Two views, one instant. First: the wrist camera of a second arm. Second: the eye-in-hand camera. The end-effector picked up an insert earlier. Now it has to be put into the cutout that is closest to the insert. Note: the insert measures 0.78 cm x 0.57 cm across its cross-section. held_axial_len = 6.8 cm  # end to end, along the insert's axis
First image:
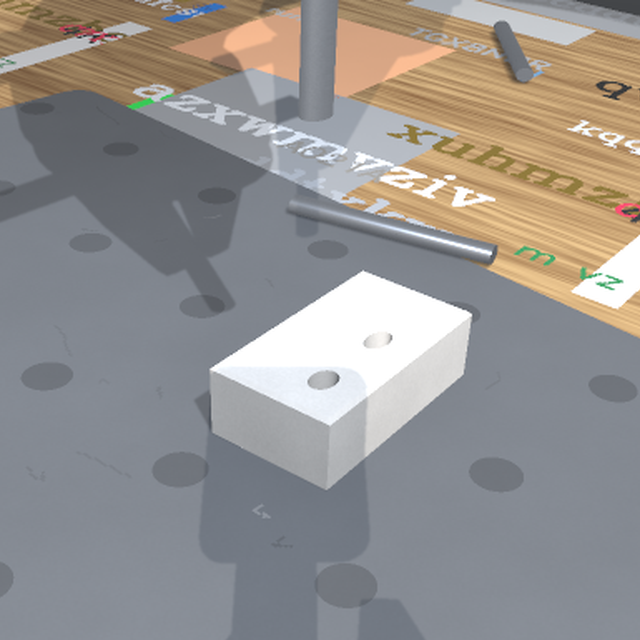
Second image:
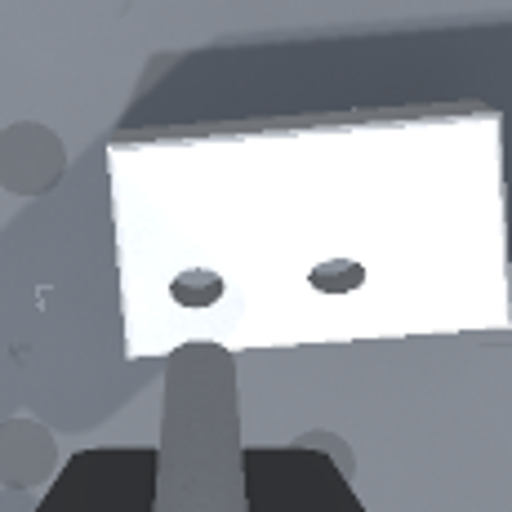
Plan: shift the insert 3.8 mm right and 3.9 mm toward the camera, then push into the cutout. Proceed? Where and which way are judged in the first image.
No. Roll the insert 3.8° counterclockwise, as seen from its rear end. Then make that move, and slide it straight in.
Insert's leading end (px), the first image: x=315, y=115
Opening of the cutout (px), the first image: x=323, y=379
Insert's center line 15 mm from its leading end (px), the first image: x=318, y=34
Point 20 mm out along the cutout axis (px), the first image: x=327, y=300
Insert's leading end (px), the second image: x=200, y=364
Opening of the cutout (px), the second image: x=197, y=288
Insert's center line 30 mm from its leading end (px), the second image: x=200, y=459
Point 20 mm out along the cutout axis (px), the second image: x=196, y=322
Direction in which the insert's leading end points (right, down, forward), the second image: [0.00, -0.14, 0.99]
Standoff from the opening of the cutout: 58.1 mm
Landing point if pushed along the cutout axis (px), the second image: x=200, y=253
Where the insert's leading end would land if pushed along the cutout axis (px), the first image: x=306, y=369
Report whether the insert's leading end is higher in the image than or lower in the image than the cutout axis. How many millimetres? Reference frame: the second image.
Higher, 5.4 mm
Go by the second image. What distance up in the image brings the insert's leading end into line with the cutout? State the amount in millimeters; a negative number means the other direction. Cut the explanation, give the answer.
-5.4
